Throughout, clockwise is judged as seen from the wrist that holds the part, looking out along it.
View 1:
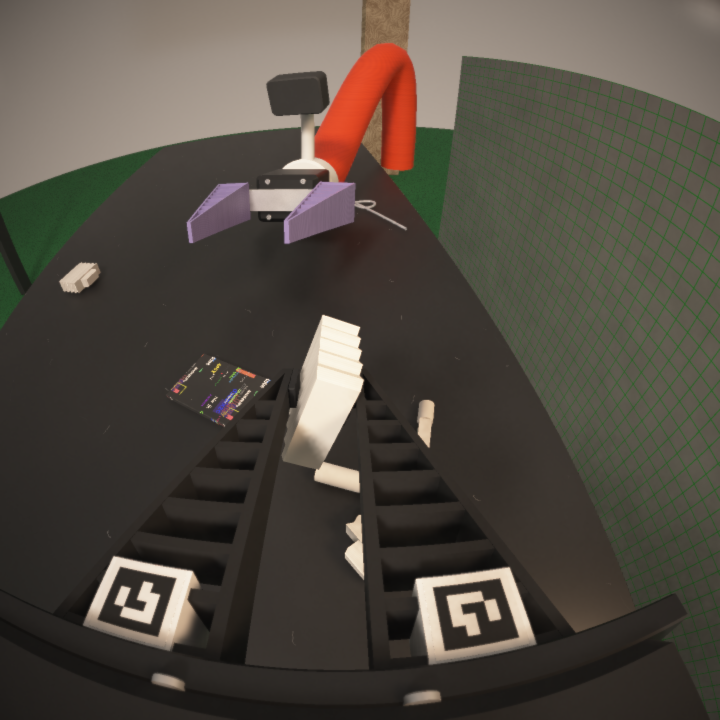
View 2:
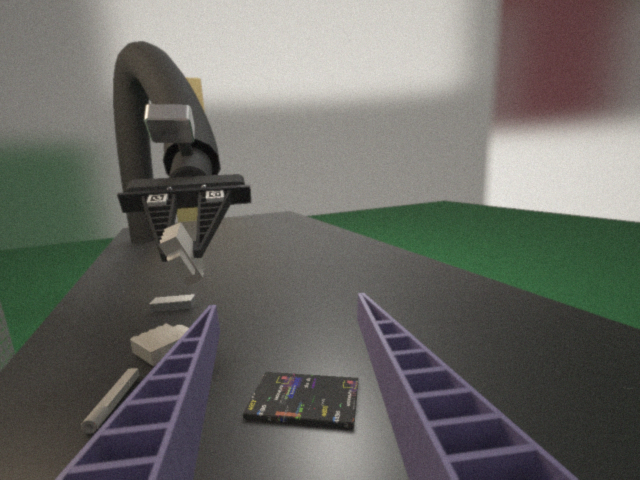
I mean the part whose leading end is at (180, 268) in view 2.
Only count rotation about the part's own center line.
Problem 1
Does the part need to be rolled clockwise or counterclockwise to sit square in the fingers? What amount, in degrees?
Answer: Counterclockwise, 21°

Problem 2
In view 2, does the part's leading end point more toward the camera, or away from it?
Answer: Toward

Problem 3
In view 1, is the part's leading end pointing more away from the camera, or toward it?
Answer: Away

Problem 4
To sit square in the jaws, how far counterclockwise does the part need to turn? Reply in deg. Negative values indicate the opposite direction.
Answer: +21
